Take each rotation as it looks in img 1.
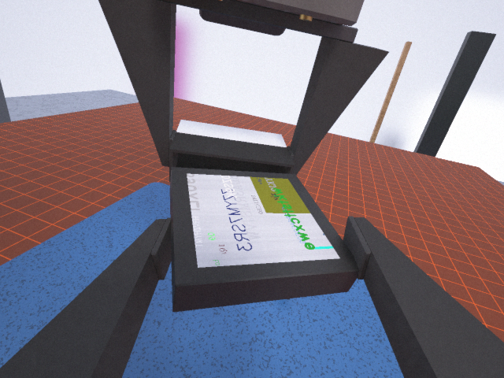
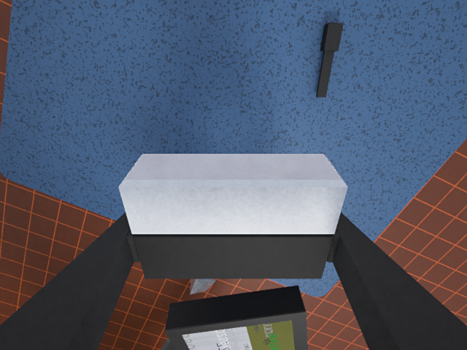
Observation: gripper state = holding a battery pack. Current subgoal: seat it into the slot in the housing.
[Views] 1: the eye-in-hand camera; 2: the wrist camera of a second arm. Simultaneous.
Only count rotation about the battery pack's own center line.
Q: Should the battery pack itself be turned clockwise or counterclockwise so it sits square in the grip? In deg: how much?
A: counterclockwise, 15°
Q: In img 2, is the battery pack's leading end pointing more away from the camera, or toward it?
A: toward
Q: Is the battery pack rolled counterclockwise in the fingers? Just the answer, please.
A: no
